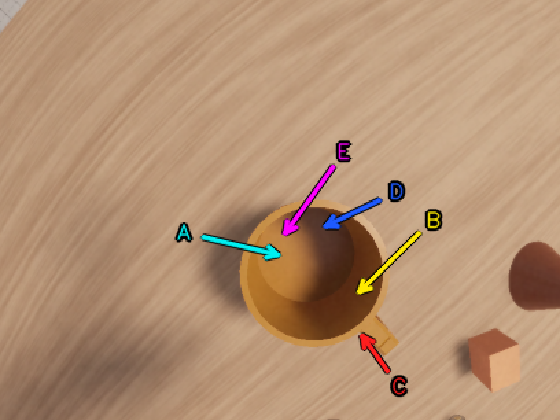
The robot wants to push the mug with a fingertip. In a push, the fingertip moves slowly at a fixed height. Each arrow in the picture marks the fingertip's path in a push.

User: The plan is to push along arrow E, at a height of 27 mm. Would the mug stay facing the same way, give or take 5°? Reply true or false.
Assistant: false
